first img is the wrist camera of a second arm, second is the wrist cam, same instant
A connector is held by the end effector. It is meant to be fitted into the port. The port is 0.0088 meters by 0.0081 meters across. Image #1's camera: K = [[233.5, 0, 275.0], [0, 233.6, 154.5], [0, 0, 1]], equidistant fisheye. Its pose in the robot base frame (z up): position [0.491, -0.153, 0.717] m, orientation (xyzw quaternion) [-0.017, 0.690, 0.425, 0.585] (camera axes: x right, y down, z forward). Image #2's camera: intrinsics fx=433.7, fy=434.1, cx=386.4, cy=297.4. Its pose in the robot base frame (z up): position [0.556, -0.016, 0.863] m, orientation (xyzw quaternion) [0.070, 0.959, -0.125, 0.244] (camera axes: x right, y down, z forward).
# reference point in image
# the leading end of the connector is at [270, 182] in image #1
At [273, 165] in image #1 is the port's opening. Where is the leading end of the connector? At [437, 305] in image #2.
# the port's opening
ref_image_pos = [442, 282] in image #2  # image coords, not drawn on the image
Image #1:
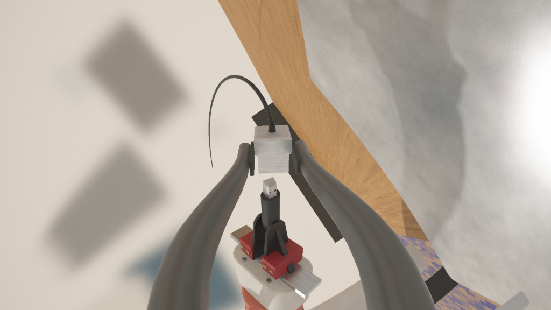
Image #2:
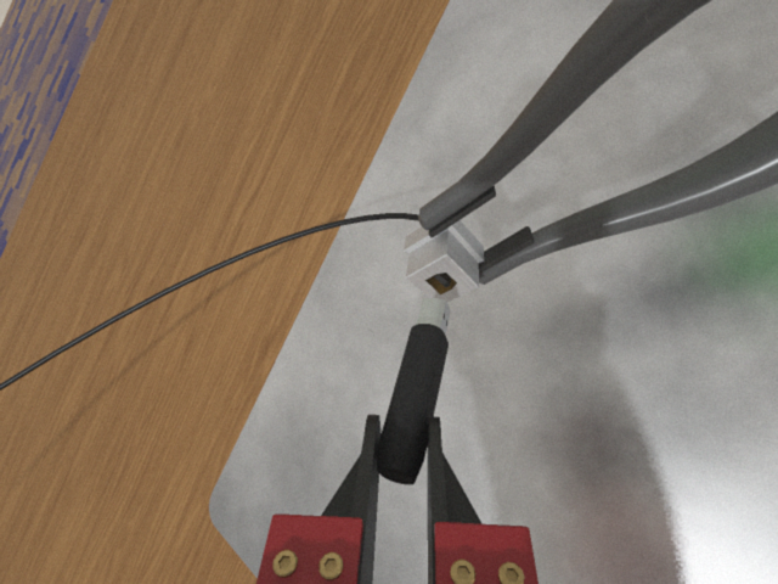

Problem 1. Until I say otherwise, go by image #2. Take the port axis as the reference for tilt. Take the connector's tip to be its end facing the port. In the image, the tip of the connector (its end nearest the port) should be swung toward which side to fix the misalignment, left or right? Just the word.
left
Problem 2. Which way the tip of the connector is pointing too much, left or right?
It points too much to the right.
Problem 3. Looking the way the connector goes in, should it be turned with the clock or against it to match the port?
Against it
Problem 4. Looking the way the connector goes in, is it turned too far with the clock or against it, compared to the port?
With it
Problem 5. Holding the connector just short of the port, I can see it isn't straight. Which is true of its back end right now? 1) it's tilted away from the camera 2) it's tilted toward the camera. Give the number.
1
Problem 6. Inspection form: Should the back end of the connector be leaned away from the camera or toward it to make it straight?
The back end should be leaned 6° toward the camera.
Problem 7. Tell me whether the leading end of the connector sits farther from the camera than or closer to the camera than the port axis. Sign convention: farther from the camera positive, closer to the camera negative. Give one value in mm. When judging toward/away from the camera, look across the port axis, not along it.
-2.0
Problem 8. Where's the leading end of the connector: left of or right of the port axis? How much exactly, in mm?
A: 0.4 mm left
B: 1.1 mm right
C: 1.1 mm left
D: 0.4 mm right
C
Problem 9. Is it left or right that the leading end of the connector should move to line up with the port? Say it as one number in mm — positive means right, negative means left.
1.1
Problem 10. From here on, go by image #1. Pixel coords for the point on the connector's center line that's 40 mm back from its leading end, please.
[270, 216]
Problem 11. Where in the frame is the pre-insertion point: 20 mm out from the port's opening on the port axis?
[273, 190]
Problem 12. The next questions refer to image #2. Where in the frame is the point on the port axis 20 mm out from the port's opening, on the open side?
[439, 327]
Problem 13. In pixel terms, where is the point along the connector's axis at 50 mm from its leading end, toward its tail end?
[399, 460]
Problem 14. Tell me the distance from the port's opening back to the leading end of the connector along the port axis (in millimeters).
12.6 mm
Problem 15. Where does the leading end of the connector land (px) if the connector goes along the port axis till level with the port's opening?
[439, 278]
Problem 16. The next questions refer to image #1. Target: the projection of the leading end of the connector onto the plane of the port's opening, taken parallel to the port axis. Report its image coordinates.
[269, 166]
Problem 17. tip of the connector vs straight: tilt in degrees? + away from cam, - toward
-10°
